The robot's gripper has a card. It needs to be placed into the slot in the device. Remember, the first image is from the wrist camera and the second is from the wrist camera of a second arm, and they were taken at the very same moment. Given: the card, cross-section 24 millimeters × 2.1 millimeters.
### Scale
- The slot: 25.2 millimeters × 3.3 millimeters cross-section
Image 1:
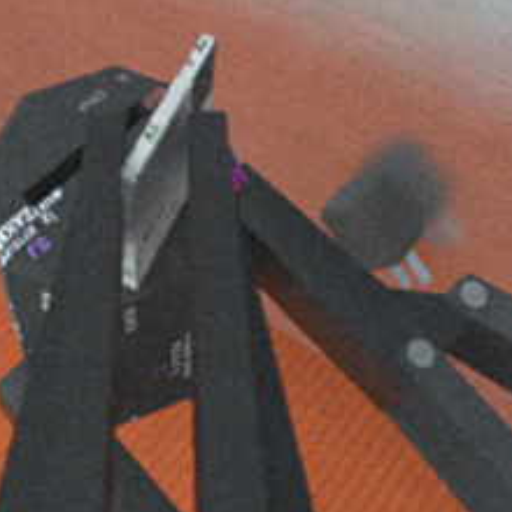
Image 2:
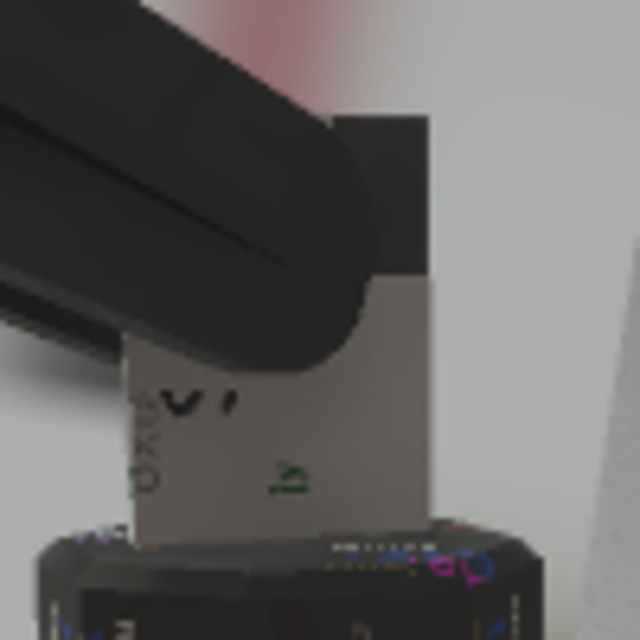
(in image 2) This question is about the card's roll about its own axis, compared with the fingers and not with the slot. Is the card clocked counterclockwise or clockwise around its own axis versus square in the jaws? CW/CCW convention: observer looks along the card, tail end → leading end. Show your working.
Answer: Across its leading end, its midline runs from x=132, y=545 to x=426, y=531
Square in the fingers, that would run from x=163, y=553 to x=391, y=524
So it's rolled about 26° clockwise
Answer: clockwise
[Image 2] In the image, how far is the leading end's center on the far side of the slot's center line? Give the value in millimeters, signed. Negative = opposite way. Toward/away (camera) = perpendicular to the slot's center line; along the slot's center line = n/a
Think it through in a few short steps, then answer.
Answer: Image 2: leading end at x=283, y=538, slot at x=292, y=531
Image 1: leading end at x=166, y=218, slot at x=88, y=152
Let g be the gap along the axis, d the offset away from image 2's camera, and s the offset to the right in image 2
s ≈ -0.8 mm
In image 2 it looks -0.6 mm out along the axis: 0.99 g + 0.12 d = -0.6
In image 1 it looks 10.8 mm across the axis (right is positive): -0.66 d + 0.75 s = 10.8
Solving: g = 1.5 mm, d = -17.3 mm
Answer: -17.3
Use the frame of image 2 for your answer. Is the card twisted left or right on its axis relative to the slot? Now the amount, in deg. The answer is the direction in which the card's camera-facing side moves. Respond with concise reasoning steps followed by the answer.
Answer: Across its leading end, its midline runs from x=132, y=545 to x=426, y=531
Matched to the slot, that would run from x=131, y=538 to x=435, y=538
So it's rolled about 19° right
Answer: 19° right
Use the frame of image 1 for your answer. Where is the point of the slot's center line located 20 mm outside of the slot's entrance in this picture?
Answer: x=82, y=82
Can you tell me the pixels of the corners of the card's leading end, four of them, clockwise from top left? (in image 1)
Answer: x=194, y=153, x=206, y=158, x=135, y=290, x=123, y=283
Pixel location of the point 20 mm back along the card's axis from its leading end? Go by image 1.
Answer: x=168, y=151
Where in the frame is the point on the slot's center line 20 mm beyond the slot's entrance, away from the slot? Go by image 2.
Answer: x=288, y=296
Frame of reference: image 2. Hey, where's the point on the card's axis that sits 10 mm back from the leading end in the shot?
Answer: x=280, y=410
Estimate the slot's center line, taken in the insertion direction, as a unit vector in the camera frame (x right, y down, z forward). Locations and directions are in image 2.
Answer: [0.00, 0.97, 0.24]
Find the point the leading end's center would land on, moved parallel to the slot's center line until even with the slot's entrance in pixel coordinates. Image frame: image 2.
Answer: x=283, y=558
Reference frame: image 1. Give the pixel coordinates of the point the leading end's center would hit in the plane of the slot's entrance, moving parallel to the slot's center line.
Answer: x=166, y=223
